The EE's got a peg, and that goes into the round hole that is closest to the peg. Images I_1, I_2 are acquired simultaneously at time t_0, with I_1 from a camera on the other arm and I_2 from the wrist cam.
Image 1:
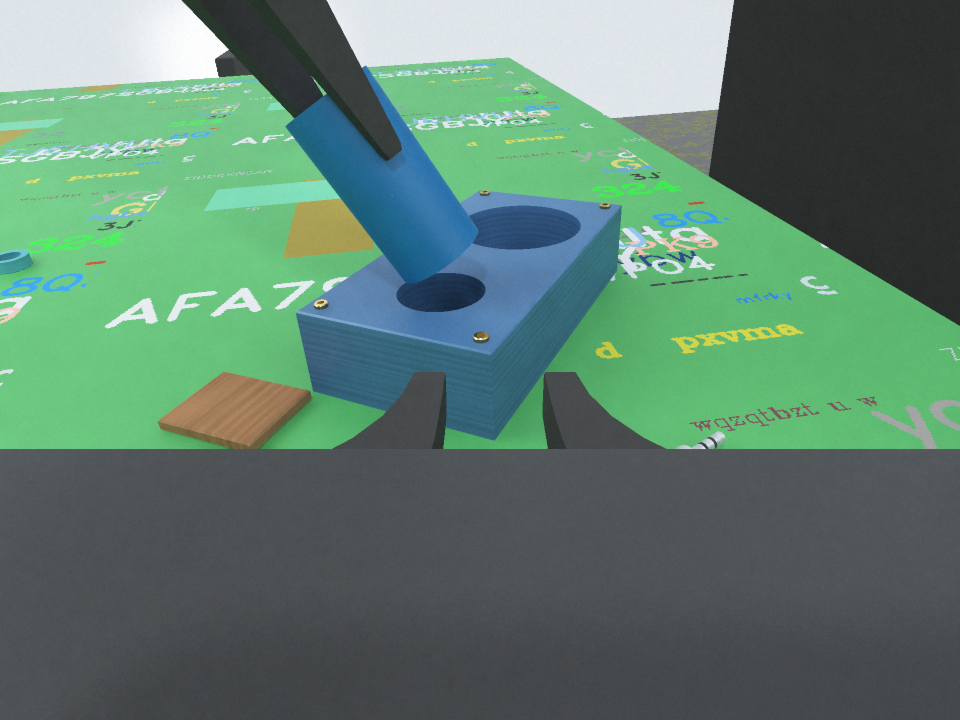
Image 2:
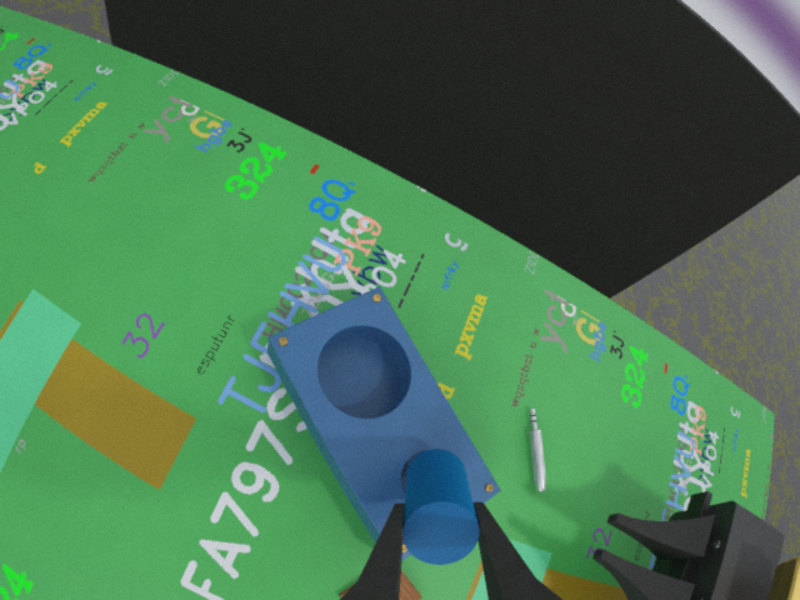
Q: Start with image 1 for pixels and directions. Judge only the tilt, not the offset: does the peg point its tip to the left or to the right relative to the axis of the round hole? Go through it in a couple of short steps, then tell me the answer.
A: Tip at [440, 255]
50 mm back along its center line: [334, 108]
If it were straight, that would be at [426, 76]
The difference has a component of 96.2 px to the left
At about 3.79 px/mm, that's 96.2 / 3.79 = 25.4 mm
Its rear end leans asin(25.4 / 50) = 31° that way, so its tip points to the right
Answer: Right
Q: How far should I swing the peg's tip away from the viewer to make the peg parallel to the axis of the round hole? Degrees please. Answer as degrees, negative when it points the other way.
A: +5
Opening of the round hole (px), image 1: [441, 291]
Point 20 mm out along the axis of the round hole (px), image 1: [435, 229]
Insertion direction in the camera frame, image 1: [0.04, 0.85, 0.53]
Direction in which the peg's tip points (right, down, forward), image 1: [0.55, 0.73, 0.42]
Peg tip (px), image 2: [436, 475]
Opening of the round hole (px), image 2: [428, 478]
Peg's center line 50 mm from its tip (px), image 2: [440, 529]
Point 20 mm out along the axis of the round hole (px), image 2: [443, 477]
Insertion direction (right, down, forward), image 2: [-0.29, 0.37, 0.88]
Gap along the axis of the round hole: 11.7 mm
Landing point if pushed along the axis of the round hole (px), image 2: [427, 476]
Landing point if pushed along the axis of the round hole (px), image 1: [443, 290]
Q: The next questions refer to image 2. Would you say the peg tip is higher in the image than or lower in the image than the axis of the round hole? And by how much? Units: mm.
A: Higher, 1.1 mm
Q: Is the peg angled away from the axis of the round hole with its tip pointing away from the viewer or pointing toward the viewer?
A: Away
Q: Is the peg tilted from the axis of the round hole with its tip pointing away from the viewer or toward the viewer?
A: Away
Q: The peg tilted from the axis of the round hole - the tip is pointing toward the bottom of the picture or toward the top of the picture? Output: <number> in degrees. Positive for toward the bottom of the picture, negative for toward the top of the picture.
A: -24
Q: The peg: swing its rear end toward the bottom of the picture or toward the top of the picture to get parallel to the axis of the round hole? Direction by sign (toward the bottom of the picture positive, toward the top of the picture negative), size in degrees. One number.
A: -24
